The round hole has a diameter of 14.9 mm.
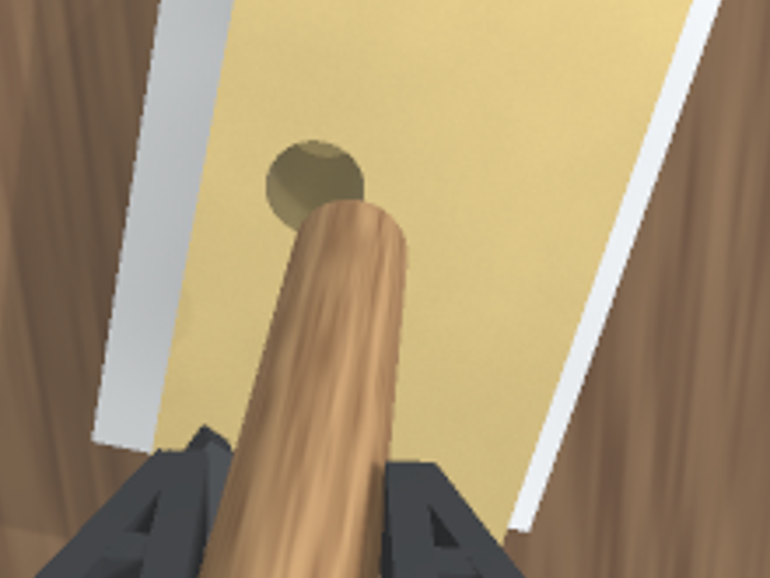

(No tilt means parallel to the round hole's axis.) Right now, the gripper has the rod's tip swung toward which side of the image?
Right
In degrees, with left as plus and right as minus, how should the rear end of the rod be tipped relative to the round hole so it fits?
-2°
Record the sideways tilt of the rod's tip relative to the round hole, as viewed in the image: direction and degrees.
Right, 2°
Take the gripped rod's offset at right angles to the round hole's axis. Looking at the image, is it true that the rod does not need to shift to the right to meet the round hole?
Yes
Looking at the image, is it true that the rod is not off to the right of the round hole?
No
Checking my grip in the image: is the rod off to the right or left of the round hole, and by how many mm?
Right, 5.9 mm
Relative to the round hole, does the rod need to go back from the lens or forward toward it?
Back from the lens, 4.3 mm.
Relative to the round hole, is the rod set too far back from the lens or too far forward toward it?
Too far forward toward the lens, 4.3 mm.
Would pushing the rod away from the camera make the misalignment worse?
No
